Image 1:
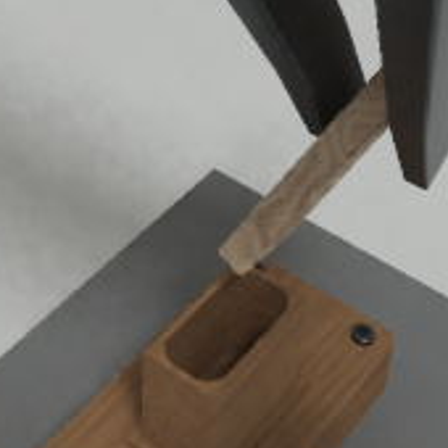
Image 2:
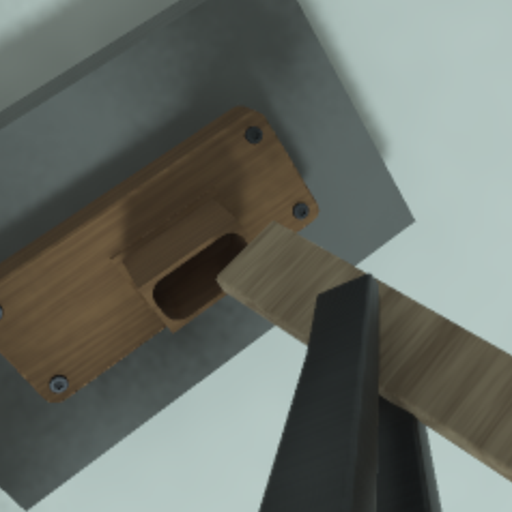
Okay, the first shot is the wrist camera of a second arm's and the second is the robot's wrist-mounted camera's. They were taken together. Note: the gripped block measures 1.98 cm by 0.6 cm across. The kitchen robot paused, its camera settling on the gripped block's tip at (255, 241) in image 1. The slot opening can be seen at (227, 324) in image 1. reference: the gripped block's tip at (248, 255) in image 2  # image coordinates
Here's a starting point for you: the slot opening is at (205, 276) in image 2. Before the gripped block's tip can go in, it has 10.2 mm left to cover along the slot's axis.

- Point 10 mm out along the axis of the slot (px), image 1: (231, 283)
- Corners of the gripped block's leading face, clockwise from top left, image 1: (215, 251), (269, 207), (292, 231), (240, 277)
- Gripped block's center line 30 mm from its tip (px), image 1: (351, 135)
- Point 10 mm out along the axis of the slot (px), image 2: (216, 290)
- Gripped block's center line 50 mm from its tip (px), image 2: (417, 358)
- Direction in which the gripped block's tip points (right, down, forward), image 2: [-0.75, -0.41, 0.52]
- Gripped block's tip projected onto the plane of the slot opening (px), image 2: (236, 243)
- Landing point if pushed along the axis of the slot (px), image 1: (251, 282)
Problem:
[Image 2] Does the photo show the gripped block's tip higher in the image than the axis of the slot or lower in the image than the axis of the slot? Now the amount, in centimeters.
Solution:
Higher, 0.74 cm
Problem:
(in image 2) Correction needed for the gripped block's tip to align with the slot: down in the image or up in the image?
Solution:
Down
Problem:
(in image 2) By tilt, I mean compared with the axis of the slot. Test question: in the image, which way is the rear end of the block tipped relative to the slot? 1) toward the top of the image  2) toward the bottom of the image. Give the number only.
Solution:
2
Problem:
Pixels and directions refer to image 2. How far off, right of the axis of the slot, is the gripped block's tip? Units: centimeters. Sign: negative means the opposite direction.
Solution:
+0.81
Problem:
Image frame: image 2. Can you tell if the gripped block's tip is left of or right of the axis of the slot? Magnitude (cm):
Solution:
Right, 0.81 cm
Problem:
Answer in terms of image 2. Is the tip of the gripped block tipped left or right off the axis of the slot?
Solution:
Left
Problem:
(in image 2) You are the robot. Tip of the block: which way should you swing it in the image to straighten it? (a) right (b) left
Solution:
a
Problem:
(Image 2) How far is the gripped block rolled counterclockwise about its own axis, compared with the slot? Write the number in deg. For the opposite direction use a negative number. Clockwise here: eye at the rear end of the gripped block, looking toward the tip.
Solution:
+1
